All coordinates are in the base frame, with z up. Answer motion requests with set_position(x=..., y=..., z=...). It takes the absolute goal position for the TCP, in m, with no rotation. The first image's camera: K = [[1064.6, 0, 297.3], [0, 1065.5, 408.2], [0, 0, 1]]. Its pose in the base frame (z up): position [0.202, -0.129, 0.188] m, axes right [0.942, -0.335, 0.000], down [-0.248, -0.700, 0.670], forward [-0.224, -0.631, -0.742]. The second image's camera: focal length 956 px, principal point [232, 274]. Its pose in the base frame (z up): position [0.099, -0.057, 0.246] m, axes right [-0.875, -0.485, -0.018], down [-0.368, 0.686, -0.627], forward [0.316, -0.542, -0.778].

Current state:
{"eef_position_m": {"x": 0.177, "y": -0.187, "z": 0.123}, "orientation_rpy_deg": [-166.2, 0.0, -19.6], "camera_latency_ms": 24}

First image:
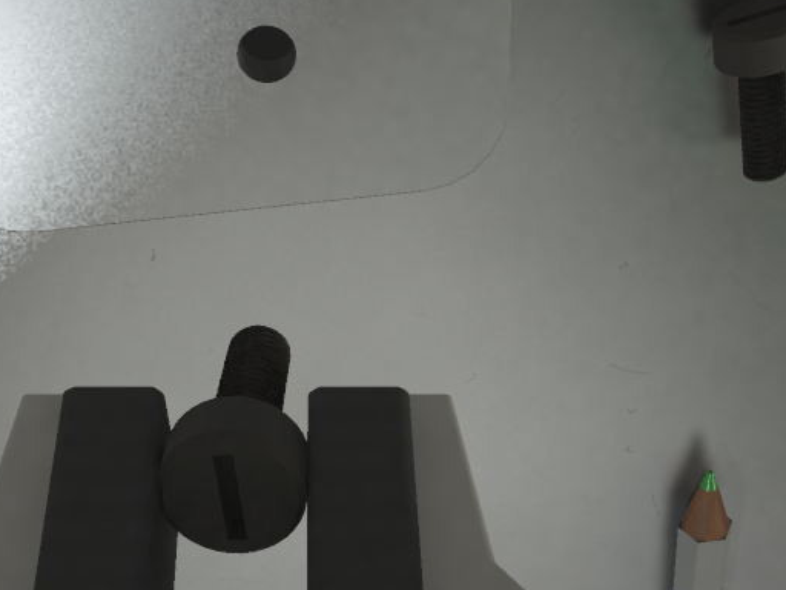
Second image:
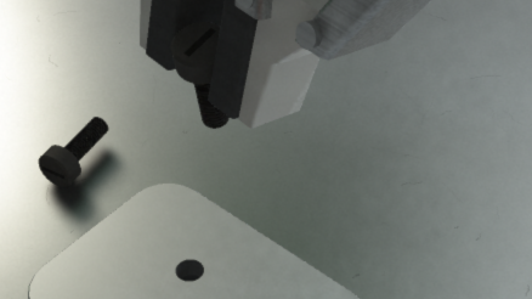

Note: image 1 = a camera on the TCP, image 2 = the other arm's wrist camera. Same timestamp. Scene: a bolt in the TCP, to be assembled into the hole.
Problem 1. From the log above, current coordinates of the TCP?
{"x": 0.177, "y": -0.187, "z": 0.123}

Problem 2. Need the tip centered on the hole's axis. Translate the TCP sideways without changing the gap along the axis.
set_position(x=0.180, y=-0.177, z=0.123)

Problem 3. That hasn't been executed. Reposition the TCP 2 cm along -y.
set_position(x=0.177, y=-0.207, z=0.123)
